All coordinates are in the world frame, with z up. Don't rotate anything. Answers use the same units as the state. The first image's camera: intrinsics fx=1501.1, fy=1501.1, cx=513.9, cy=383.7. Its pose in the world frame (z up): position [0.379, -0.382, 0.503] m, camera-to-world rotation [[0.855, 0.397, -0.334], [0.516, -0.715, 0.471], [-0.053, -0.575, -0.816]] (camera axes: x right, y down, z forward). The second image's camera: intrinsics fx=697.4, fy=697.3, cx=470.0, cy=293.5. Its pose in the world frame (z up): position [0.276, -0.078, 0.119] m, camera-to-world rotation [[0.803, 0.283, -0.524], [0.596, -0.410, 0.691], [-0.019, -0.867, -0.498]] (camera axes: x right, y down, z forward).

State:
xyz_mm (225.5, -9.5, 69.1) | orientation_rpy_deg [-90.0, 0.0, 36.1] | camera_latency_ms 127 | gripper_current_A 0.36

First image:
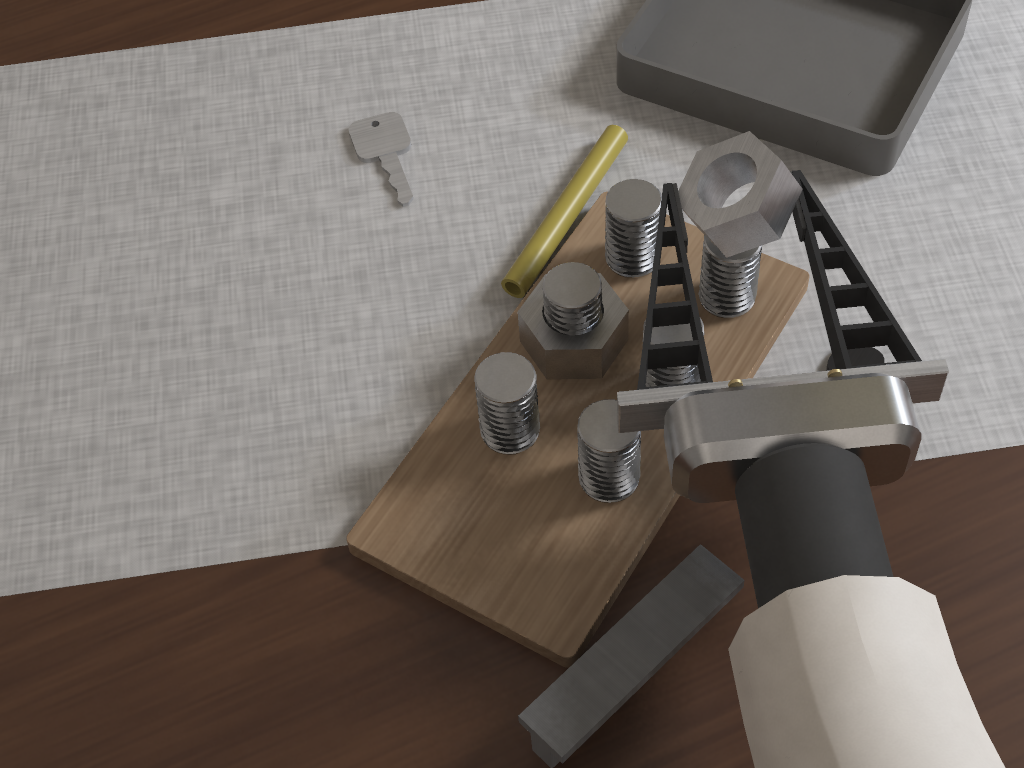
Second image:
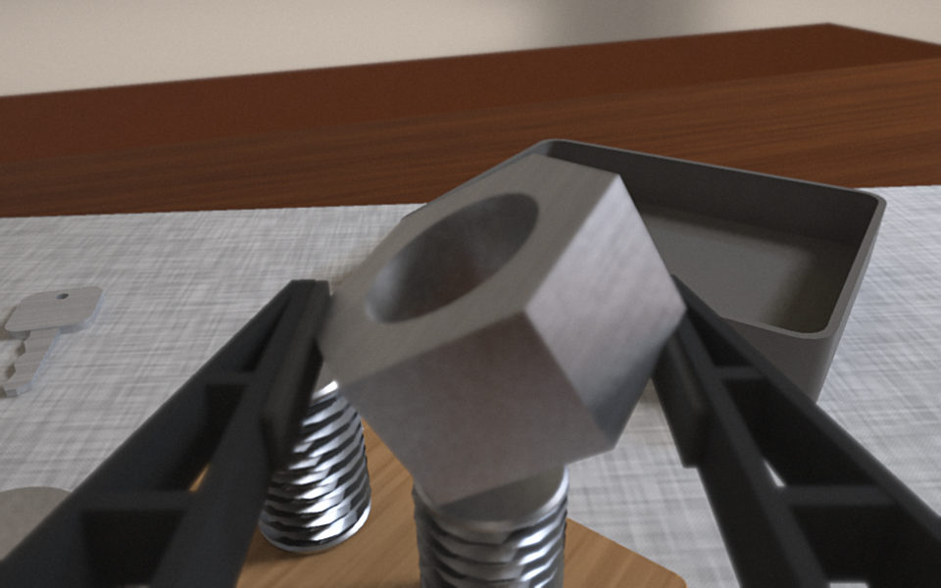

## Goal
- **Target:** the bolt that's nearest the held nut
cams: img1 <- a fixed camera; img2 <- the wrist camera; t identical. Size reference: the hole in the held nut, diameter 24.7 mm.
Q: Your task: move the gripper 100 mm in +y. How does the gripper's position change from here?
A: (0.0, 100.0, 0.0)

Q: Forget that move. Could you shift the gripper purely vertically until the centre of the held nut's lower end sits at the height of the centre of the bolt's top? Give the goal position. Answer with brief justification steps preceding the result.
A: Now at (225.5, -9.5, 69.1)
Move by (0.0, 0.0, -17.1)
x: 225.5 + 0.0 = 225.5
y: -9.5 + 0.0 = -9.5
z: 69.1 - 17.1 = 52.0
Answer: (225.5, -9.5, 52.0)
